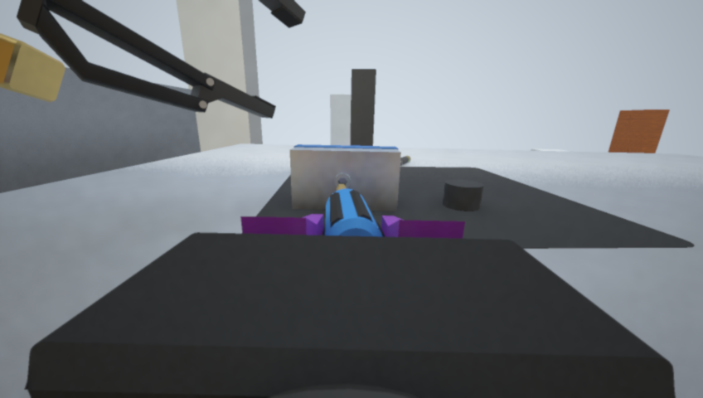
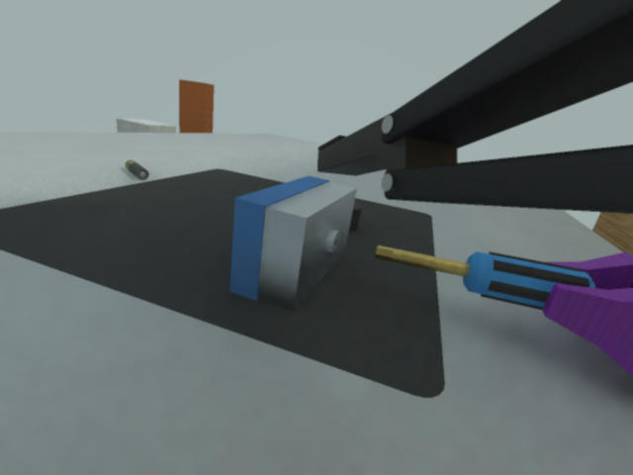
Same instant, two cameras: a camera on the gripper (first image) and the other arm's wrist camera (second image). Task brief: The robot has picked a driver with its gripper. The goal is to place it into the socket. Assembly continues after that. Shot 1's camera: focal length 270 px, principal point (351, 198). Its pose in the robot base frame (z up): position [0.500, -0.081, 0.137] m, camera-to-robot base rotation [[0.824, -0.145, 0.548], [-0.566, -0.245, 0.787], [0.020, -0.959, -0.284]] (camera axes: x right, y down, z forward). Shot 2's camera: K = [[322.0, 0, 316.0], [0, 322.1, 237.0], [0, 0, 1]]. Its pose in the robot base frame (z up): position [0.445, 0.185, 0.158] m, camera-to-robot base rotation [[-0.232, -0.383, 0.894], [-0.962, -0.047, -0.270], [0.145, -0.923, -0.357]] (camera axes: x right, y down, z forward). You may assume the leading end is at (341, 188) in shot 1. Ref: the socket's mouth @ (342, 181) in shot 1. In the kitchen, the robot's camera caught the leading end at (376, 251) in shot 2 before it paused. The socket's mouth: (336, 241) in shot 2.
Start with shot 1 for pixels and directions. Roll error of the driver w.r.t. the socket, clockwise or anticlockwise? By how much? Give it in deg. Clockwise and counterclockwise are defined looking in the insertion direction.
0°

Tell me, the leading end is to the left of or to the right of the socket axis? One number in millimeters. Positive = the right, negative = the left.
0

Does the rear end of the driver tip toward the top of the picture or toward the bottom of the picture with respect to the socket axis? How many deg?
up, 2°

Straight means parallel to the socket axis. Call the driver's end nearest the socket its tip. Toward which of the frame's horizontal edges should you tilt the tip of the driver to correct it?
Toward the top edge

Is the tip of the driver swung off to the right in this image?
No.

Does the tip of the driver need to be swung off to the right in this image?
Yes.

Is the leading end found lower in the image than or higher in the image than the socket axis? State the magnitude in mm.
higher, 1 mm
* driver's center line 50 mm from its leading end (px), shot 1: (345, 205)
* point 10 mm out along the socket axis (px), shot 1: (342, 184)
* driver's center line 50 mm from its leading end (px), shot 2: (460, 269)
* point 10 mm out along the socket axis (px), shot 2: (351, 245)
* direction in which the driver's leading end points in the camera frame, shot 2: [-0.95, -0.20, 0.22]
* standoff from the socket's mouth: 26 mm
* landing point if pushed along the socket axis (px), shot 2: (336, 240)
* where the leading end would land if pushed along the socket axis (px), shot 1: (342, 181)

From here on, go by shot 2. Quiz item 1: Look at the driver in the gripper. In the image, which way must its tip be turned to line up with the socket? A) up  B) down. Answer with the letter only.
A
